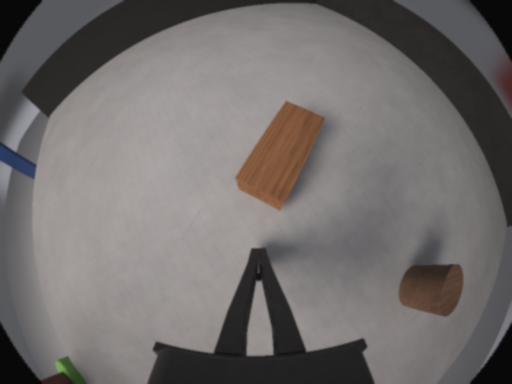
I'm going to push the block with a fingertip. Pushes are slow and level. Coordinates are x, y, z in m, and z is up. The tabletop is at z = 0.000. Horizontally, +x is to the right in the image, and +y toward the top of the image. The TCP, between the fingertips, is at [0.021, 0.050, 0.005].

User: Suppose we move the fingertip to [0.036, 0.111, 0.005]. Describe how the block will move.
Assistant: It slides along with almost no turn.

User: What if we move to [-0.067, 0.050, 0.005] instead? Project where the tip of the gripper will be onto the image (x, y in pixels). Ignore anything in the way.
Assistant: [160, 251]

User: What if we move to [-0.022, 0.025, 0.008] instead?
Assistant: [205, 285]

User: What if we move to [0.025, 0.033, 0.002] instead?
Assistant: [264, 276]
